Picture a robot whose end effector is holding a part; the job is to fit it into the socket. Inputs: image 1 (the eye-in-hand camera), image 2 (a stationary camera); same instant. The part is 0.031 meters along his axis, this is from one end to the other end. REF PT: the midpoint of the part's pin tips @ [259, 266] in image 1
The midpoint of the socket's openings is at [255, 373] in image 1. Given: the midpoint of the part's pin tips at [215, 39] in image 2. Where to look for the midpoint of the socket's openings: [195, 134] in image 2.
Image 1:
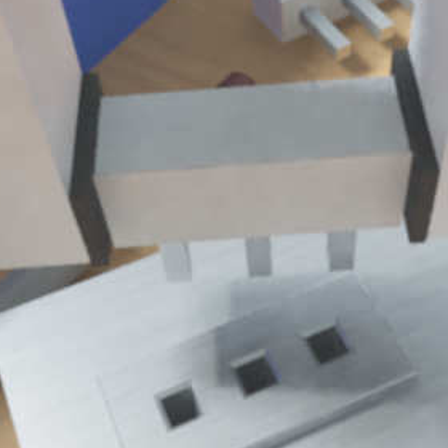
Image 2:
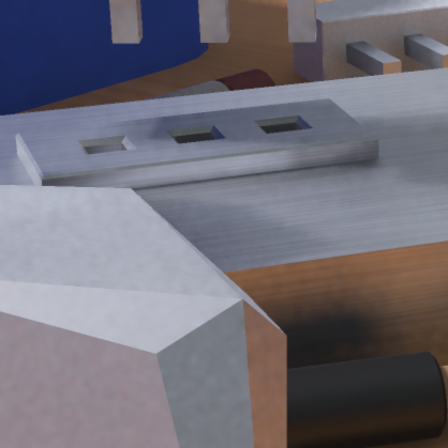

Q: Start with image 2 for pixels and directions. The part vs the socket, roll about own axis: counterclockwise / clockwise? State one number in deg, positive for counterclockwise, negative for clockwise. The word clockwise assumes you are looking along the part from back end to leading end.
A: -21
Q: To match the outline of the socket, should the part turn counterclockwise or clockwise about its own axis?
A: counterclockwise
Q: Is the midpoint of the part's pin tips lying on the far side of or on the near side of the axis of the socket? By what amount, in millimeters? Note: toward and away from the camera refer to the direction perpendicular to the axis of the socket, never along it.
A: far side, 12.1 mm
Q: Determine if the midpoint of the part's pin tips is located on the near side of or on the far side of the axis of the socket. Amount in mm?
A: far side, 12.1 mm
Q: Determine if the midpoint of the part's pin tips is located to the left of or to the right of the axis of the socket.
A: right
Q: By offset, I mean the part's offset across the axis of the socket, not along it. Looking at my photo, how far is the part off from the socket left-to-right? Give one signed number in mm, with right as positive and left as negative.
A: +3.3 mm
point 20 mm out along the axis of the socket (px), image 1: [249, 303]
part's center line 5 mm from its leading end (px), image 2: [213, 3]
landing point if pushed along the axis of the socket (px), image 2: [218, 107]
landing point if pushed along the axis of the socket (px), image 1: [262, 301]
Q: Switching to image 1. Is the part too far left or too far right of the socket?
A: right
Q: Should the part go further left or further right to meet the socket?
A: left
